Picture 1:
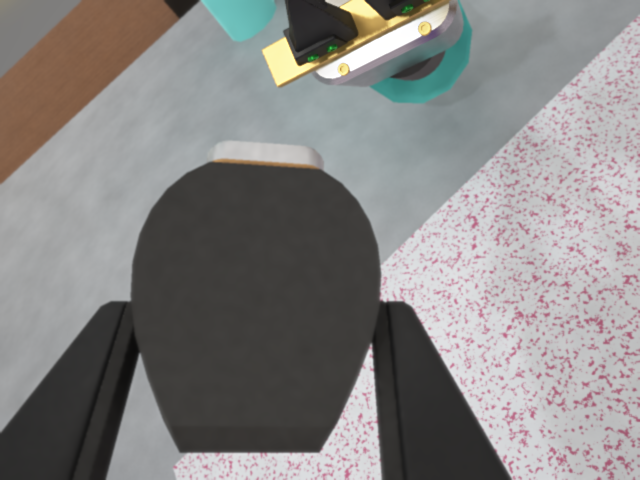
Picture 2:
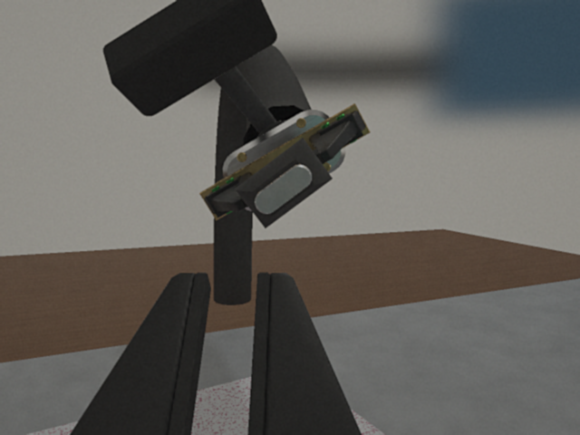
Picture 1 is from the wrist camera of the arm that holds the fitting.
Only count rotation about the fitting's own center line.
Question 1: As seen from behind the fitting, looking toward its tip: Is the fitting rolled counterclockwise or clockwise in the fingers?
Clockwise
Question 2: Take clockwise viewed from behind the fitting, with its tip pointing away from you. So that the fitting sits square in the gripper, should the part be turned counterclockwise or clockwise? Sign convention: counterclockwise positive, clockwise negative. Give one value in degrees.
7
